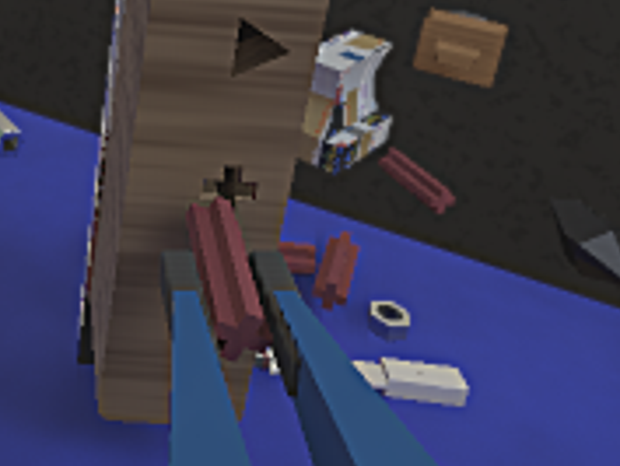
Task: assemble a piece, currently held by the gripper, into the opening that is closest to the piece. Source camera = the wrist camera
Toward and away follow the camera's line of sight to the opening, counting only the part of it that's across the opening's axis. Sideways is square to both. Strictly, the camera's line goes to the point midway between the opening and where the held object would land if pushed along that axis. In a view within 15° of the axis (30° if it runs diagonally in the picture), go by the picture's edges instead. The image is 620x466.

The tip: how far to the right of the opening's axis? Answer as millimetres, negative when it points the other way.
-6
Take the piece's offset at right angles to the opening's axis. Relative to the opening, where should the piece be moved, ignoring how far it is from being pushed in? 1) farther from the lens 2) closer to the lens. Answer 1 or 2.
2
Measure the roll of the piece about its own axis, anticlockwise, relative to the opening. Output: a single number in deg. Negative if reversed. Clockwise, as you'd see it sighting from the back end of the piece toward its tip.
-18
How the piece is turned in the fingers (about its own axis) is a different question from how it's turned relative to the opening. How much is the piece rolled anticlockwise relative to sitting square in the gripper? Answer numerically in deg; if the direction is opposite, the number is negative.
-23
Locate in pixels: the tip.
(211, 217)
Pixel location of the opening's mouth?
(229, 190)
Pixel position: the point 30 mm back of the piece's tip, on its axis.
(233, 309)
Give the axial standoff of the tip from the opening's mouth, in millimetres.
3 mm
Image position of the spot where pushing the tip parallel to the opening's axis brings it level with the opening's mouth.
(208, 209)
